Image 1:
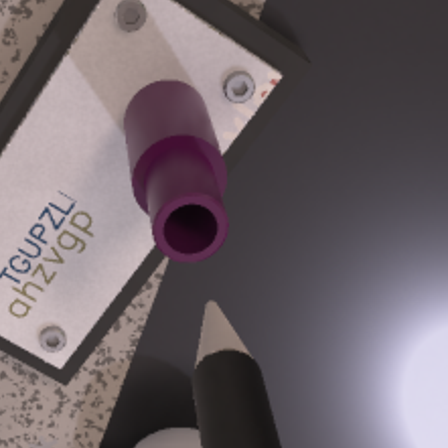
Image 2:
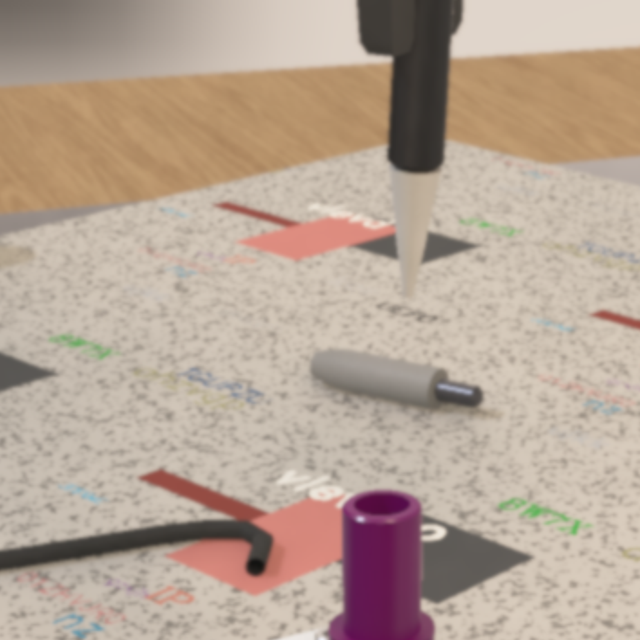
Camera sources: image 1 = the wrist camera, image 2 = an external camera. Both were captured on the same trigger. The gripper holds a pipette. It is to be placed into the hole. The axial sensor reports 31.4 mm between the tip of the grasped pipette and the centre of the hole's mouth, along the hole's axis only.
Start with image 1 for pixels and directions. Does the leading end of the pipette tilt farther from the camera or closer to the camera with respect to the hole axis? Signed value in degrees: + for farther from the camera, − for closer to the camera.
+3
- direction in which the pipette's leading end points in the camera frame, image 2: [-0.09, 0.95, 0.29]
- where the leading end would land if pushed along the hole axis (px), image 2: (406, 507)

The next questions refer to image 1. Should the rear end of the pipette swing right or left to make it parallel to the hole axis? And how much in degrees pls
1° right
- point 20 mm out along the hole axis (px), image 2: (382, 371)
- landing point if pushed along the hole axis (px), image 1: (188, 206)
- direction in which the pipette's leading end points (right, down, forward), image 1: [0.06, -0.51, 0.86]
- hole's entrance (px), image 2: (382, 504)
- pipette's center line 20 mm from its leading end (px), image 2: (415, 155)
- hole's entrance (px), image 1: (190, 229)
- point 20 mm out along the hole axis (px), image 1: (204, 290)
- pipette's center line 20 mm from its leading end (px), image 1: (227, 384)
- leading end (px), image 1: (211, 306)

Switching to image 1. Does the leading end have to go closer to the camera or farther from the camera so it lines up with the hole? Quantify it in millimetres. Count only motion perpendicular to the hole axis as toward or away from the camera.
4 mm farther
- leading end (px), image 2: (407, 296)

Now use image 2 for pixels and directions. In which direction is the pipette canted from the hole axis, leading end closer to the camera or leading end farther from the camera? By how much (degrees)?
0°

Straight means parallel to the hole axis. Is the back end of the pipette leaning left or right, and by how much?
Right, 3°
